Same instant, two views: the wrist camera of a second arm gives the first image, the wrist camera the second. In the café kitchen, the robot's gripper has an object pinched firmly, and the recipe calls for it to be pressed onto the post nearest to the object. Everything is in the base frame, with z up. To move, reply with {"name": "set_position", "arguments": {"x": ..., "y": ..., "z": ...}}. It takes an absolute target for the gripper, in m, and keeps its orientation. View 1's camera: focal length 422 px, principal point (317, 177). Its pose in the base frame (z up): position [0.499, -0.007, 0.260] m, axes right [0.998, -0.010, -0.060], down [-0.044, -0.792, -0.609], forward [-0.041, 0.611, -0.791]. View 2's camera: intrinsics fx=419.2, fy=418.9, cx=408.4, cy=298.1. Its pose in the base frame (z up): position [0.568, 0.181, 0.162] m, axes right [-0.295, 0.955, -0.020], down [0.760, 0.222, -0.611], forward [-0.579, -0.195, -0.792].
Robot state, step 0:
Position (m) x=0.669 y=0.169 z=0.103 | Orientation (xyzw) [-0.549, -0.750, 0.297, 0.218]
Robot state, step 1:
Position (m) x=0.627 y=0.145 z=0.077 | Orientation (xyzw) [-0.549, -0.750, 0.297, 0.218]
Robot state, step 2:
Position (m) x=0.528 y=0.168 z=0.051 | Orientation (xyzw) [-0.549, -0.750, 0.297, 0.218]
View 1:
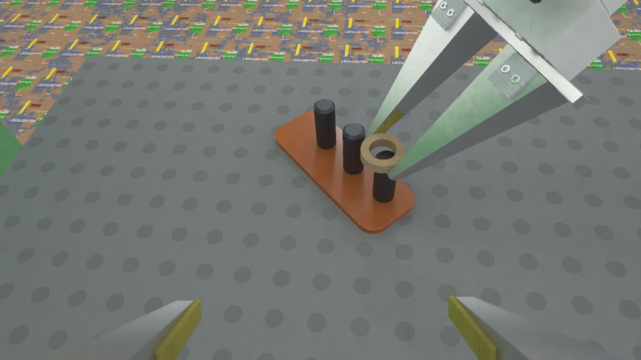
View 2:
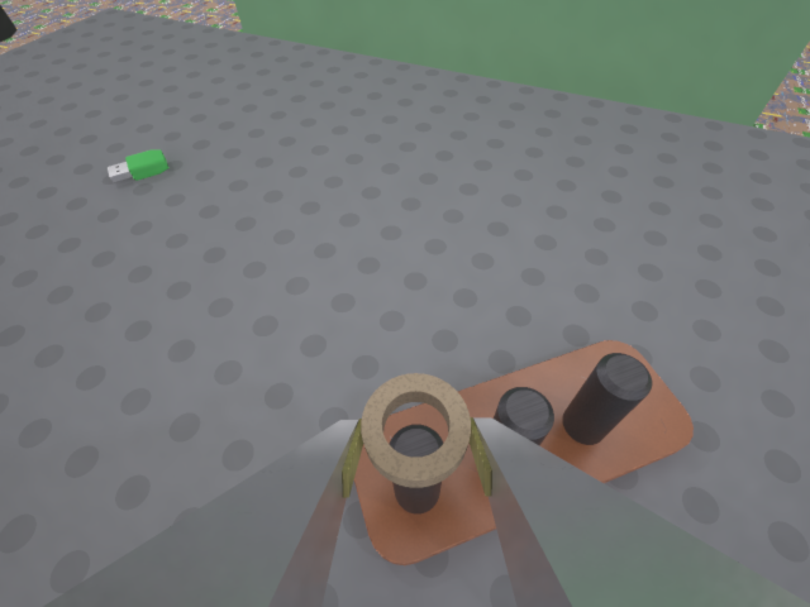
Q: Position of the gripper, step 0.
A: x=0.669 y=0.169 z=0.103
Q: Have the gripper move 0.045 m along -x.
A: {"name": "set_position", "arguments": {"x": 0.483, "y": 0.168, "z": 0.051}}
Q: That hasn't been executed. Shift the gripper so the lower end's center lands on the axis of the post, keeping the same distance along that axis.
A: {"name": "set_position", "arguments": {"x": 0.532, "y": 0.169, "z": 0.051}}
